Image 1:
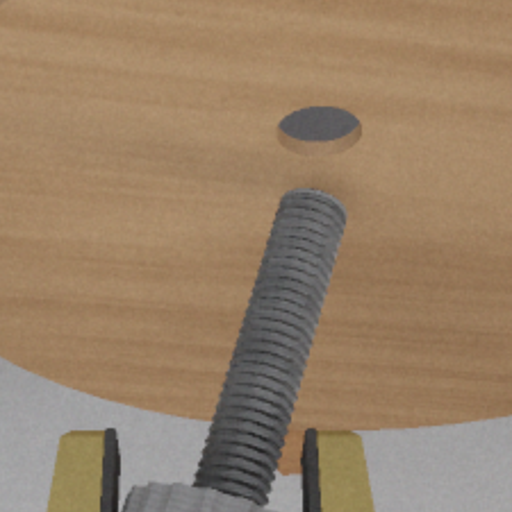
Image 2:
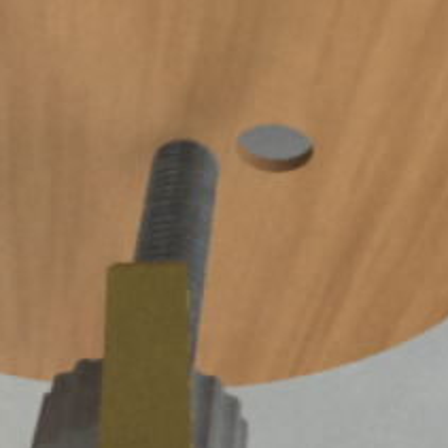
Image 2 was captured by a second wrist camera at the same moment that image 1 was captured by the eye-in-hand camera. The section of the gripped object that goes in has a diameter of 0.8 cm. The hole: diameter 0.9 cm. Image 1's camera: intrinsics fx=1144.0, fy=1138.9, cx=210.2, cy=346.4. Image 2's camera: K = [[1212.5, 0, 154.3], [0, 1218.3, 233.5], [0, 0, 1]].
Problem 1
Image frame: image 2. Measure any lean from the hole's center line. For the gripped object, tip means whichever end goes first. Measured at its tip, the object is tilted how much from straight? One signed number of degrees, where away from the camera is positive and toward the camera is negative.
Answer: +15°
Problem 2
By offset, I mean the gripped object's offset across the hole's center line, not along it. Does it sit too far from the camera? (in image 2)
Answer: Yes.
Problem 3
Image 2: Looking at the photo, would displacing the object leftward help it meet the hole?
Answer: No
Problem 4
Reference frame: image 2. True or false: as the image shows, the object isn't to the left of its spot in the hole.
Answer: False
